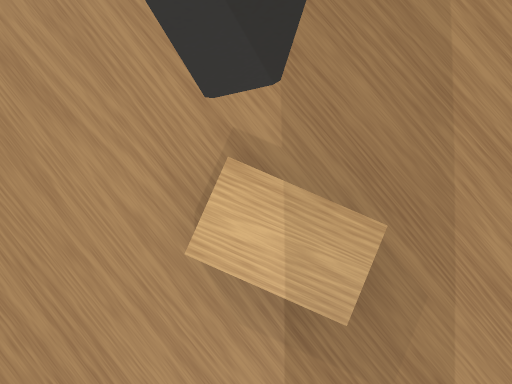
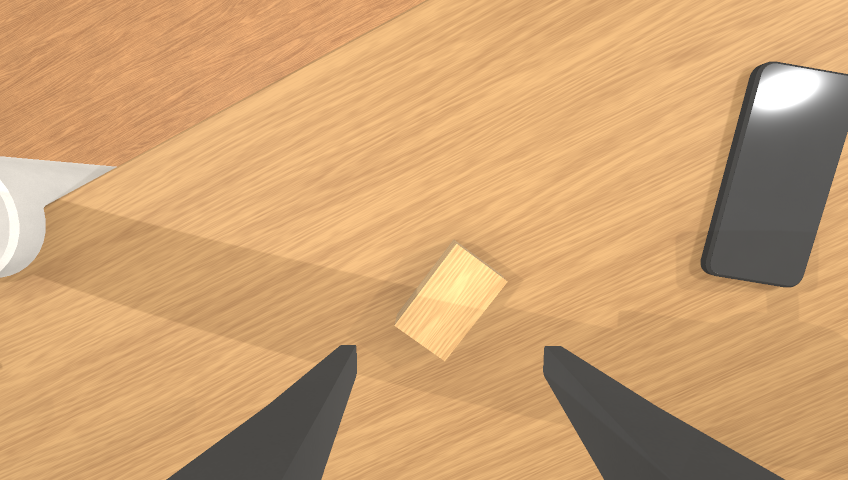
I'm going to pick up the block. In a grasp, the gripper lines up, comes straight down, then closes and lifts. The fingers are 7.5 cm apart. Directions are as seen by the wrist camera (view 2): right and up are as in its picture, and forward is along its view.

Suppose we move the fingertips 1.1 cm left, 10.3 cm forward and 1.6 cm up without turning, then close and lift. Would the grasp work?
No
